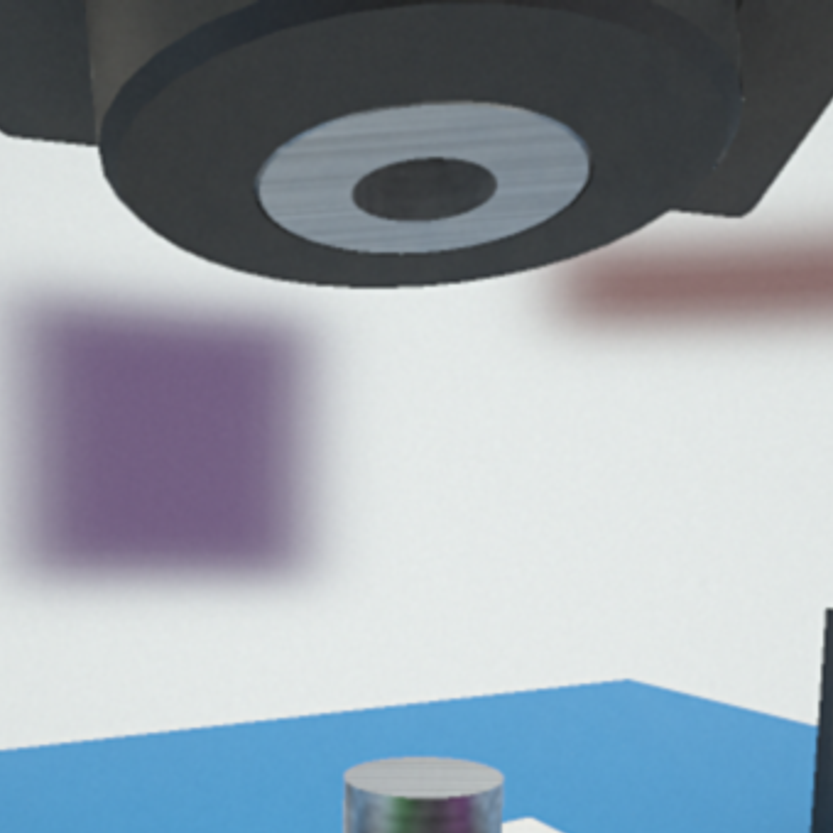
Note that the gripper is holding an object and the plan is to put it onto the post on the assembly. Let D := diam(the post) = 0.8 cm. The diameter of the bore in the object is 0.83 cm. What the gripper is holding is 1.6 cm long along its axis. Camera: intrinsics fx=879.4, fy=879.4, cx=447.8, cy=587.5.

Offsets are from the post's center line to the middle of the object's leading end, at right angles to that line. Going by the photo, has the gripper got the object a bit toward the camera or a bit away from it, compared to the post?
A bit away from the camera, 7 mm.
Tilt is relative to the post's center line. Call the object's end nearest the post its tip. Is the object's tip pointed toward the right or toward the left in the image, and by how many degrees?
Toward the right, 6°
